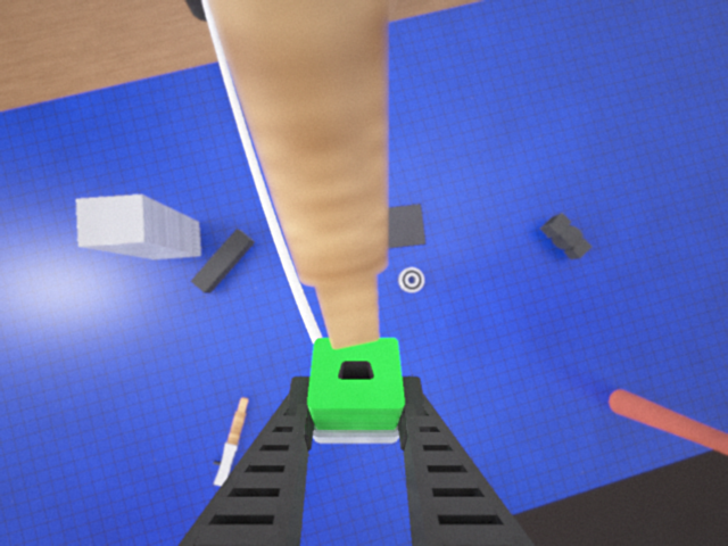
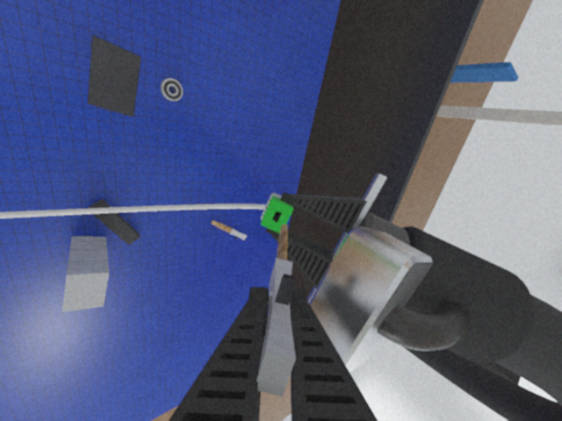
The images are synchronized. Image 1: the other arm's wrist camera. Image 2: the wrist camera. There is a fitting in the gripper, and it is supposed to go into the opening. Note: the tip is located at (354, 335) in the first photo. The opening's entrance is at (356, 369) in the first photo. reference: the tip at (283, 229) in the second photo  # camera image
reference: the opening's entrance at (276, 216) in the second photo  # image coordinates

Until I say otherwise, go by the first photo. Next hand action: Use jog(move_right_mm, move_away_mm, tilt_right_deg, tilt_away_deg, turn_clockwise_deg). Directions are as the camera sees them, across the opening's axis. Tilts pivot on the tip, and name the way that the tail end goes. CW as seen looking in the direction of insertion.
jog(0.3, 5.3, 5, 0, 11)
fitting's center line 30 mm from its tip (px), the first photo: (326, 159)
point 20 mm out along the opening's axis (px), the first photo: (356, 323)
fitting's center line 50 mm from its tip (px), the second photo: (280, 271)
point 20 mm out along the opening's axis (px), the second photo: (276, 223)
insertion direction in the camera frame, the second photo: [0.03, -0.23, 0.97]
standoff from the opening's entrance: 24 mm
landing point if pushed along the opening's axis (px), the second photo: (283, 219)
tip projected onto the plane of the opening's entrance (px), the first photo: (354, 392)
